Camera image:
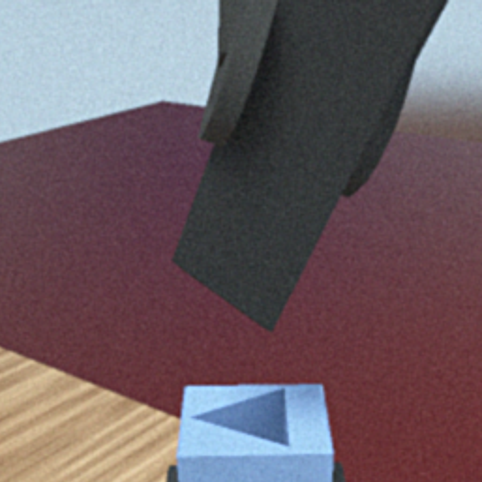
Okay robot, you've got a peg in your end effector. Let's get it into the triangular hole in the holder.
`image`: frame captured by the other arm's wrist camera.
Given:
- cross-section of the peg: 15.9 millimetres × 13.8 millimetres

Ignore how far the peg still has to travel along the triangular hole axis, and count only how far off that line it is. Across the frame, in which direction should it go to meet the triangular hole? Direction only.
right

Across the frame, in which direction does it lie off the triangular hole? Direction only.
left

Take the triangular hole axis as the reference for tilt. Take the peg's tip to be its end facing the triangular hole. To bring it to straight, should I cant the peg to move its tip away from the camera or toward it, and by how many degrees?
Tip toward the camera, 12°

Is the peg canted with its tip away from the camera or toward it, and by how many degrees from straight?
Tip away from the camera, 12°

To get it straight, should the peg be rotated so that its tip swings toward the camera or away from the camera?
Toward the camera

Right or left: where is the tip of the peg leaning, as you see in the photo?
left

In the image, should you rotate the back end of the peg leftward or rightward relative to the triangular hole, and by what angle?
Leftward, 22°

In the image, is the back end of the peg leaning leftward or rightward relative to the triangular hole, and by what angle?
Rightward, 22°

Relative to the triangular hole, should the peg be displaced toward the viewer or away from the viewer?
Away from the viewer

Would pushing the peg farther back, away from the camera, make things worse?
No
